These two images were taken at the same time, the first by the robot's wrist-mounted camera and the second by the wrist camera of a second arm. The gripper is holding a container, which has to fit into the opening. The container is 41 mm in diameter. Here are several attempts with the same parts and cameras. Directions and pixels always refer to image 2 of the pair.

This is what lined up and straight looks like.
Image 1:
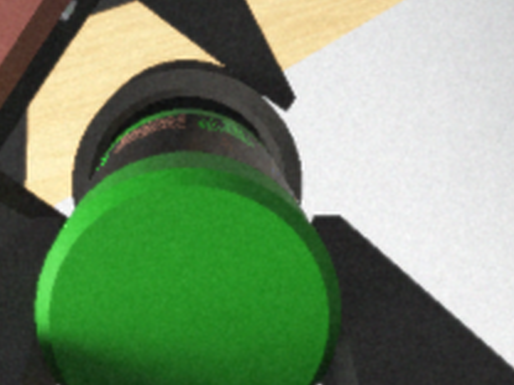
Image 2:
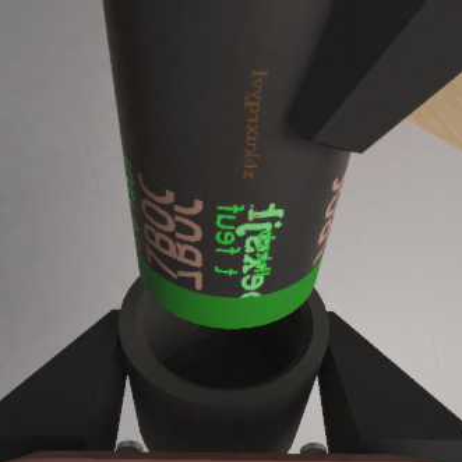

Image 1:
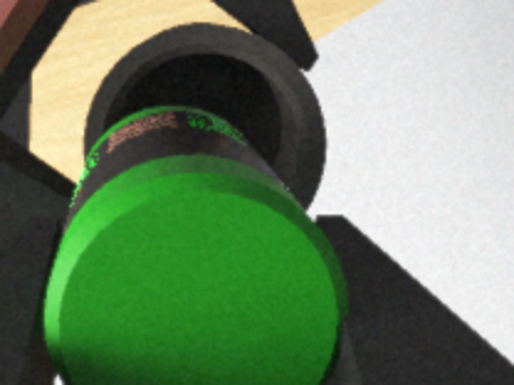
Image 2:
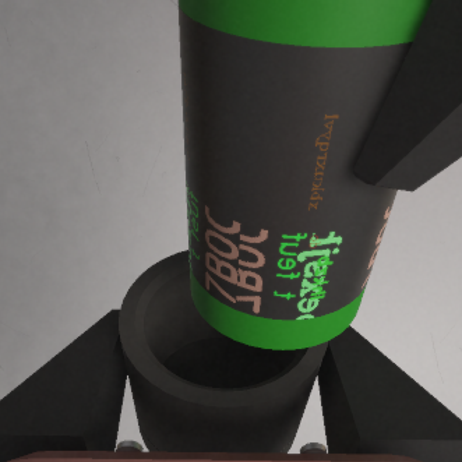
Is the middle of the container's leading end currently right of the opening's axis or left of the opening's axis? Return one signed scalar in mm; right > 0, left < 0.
11.7

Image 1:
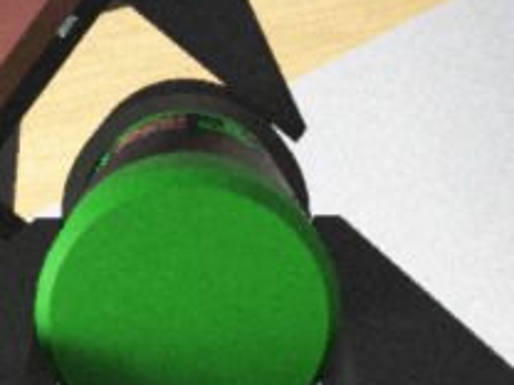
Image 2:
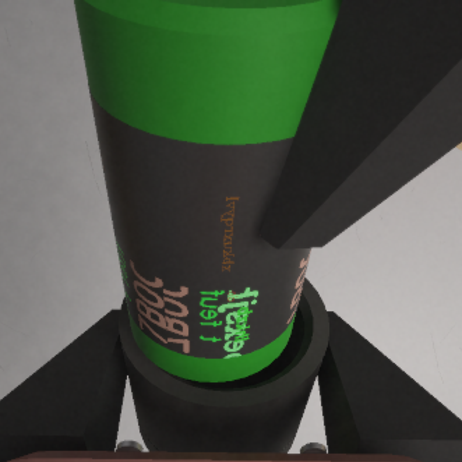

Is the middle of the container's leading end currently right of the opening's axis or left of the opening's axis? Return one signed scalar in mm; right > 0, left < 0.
-3.3

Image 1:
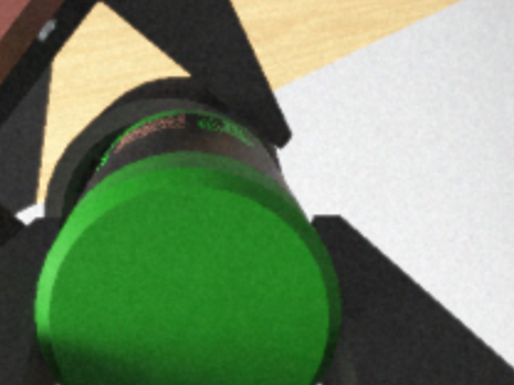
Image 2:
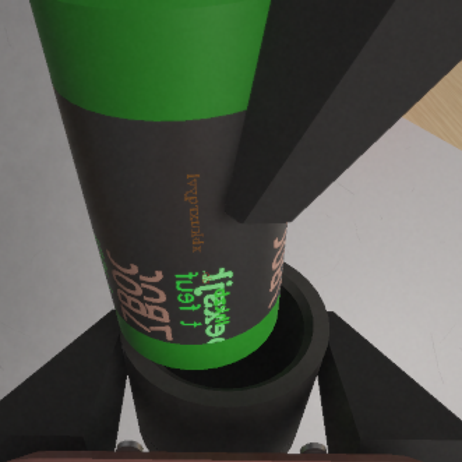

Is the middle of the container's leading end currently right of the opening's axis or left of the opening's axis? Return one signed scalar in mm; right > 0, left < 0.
-6.9

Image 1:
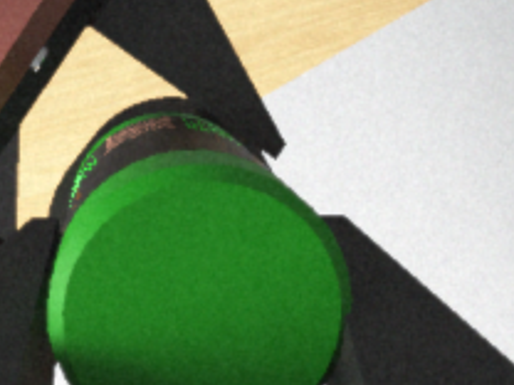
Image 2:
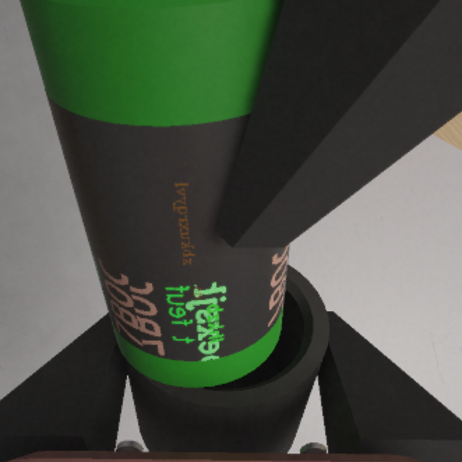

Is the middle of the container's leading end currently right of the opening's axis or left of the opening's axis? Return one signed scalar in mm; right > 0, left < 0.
-6.5

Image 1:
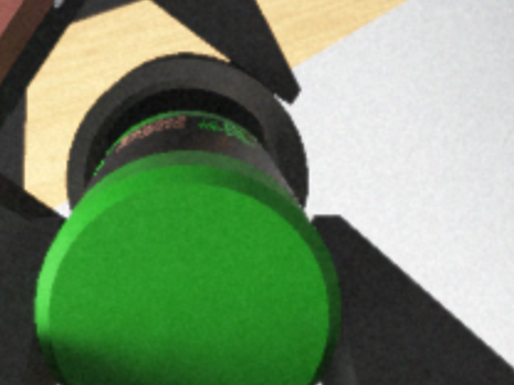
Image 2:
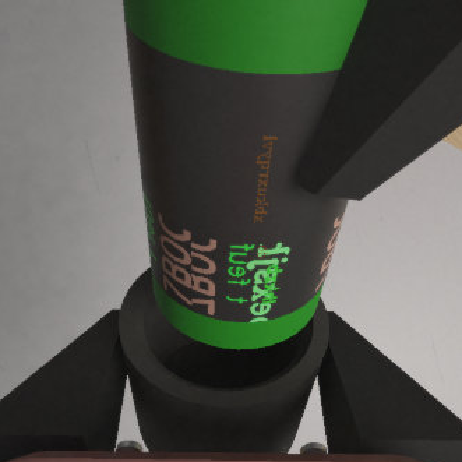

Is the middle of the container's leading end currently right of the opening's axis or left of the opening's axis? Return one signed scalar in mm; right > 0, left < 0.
2.4
